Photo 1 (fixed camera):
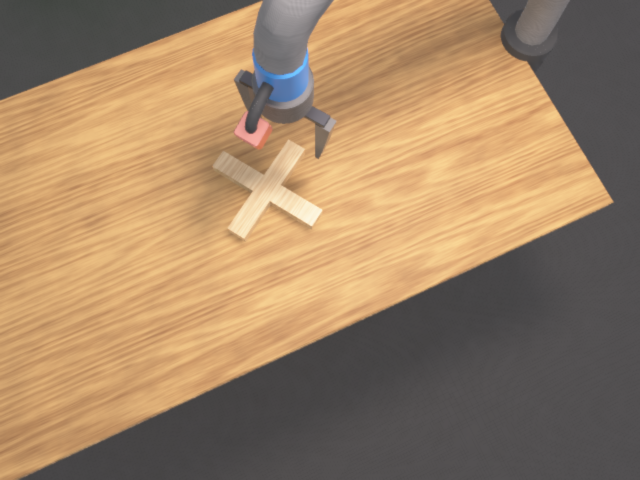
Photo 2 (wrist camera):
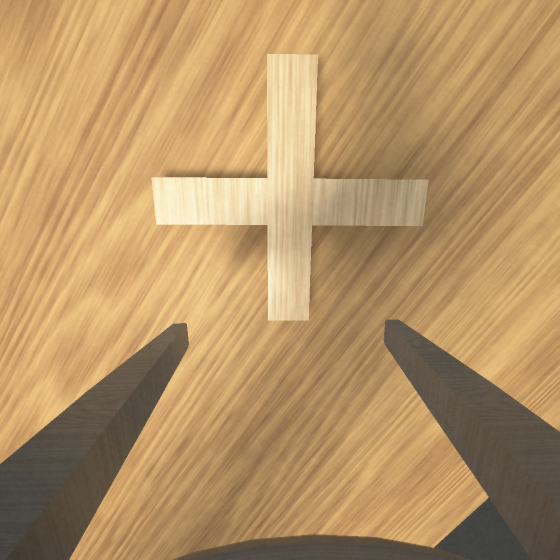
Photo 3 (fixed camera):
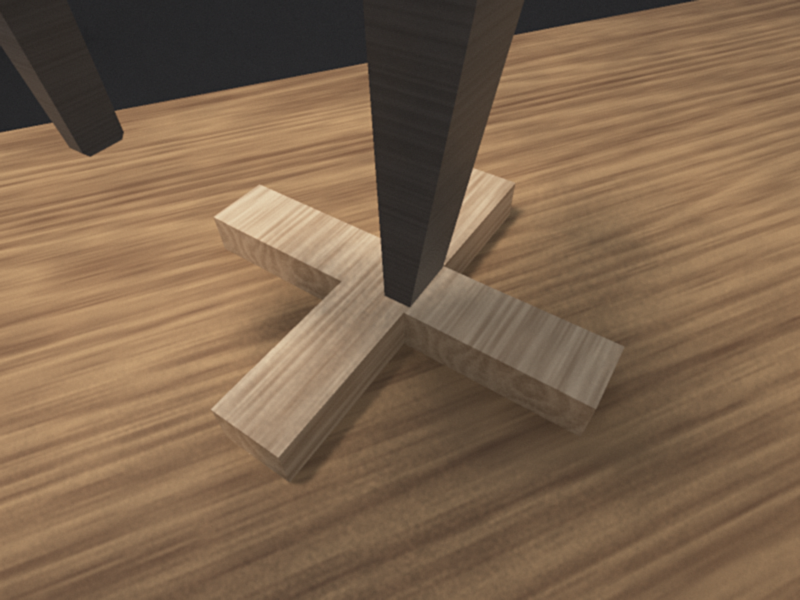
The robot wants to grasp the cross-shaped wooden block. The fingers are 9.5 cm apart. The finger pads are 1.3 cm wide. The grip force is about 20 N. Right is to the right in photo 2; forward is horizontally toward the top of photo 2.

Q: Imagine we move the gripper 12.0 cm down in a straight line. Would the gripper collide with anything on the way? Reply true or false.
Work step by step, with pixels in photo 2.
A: Path of the gripper's tip: [286, 332] to [282, 271]
Height above the table: 9.1 cm to -2.9 cm
After 9.2 cm, a finger hits the table at [344, 286].
Answer: true
